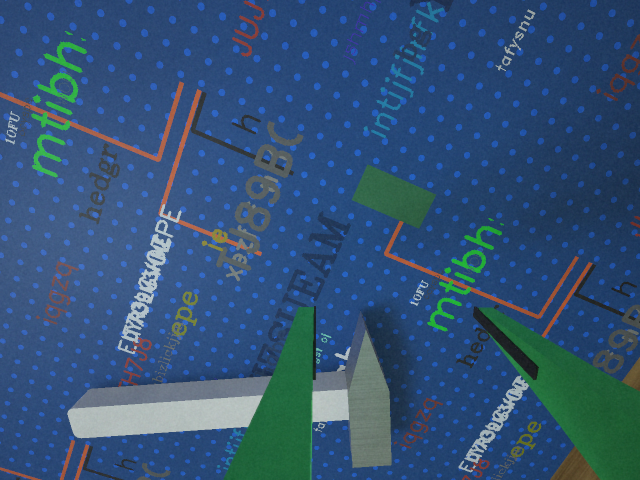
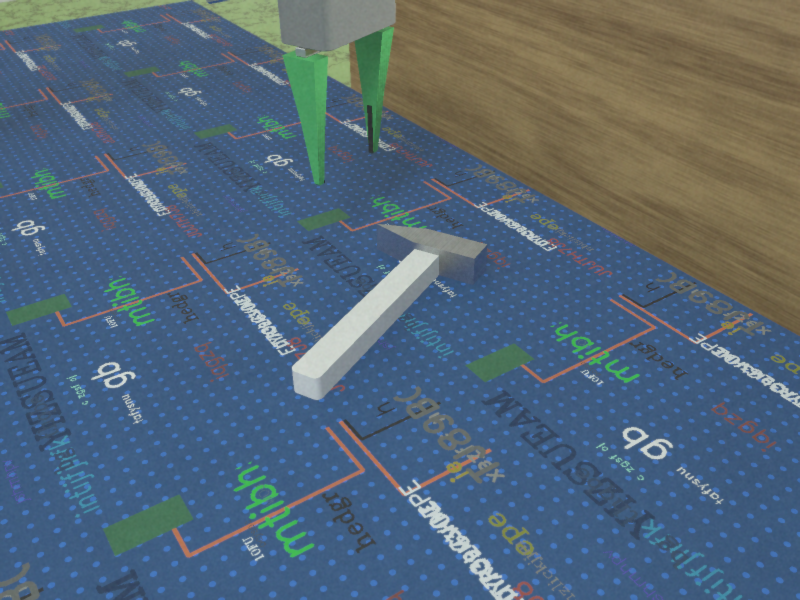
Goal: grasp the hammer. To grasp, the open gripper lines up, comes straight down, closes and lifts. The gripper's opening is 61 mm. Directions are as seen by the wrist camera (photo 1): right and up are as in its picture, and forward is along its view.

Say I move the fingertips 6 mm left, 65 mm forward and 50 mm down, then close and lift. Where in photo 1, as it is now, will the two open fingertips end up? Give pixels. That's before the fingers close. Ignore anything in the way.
[307, 374] and [413, 374]

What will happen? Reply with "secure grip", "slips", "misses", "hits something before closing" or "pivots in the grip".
secure grip
